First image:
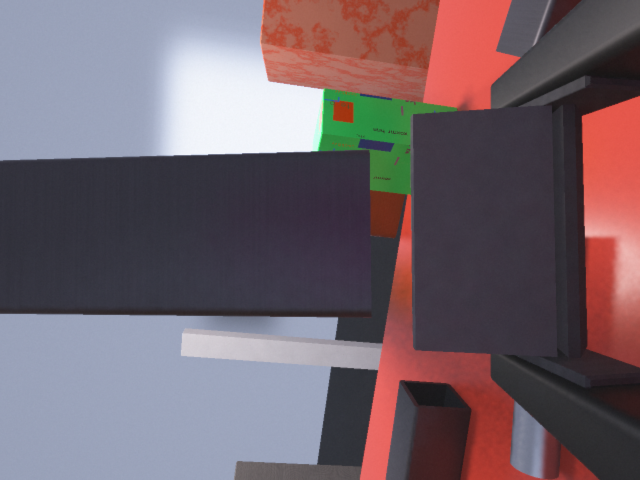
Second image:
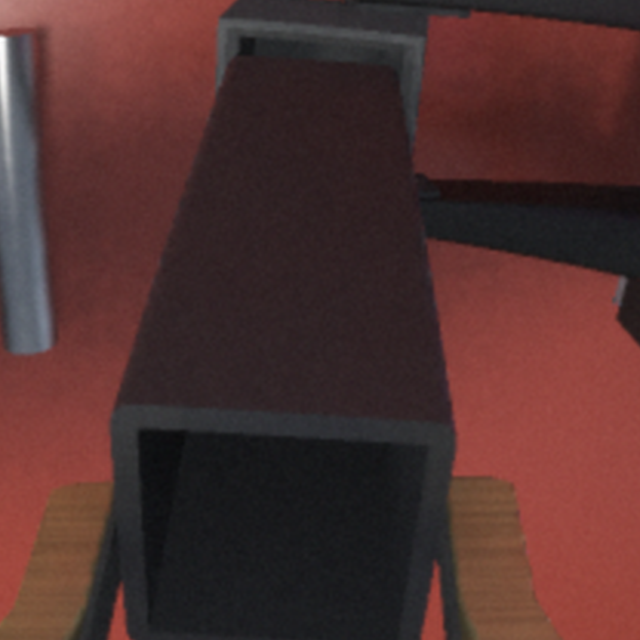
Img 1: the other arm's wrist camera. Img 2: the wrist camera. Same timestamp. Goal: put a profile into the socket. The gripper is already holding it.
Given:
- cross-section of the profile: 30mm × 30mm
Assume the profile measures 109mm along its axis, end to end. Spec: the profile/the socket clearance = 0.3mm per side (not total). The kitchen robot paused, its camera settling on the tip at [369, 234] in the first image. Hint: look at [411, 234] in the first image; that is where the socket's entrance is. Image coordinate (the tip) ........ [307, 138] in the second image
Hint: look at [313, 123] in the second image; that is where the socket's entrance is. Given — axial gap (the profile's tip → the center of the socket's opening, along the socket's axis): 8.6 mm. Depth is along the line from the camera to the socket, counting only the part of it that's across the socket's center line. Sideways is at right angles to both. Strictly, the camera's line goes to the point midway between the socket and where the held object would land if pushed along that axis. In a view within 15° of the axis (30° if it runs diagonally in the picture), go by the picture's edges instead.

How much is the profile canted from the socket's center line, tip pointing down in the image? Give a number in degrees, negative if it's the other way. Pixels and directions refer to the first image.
0

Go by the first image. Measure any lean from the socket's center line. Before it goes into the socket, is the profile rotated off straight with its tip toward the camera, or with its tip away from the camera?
It's rotated with its tip away from the camera.

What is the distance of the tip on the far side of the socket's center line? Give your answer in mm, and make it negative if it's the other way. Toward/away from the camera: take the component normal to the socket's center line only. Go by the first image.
-0.1

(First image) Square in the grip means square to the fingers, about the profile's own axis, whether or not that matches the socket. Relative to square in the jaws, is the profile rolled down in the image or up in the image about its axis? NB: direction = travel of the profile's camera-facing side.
Down
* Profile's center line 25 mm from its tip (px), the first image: [251, 235]
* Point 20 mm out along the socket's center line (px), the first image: [315, 235]
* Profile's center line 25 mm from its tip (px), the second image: [303, 190]
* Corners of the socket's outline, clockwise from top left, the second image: [236, 38], [403, 54], [386, 206], [230, 189]
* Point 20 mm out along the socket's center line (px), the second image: [297, 159]
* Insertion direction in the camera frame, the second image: [0.10, -0.64, 0.76]
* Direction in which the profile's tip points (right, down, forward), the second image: [-0.01, -0.65, 0.76]
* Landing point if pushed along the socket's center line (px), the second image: [314, 123]
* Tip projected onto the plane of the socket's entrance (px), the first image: [411, 234]

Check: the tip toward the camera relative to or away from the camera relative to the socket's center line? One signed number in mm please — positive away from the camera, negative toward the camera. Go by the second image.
0.0
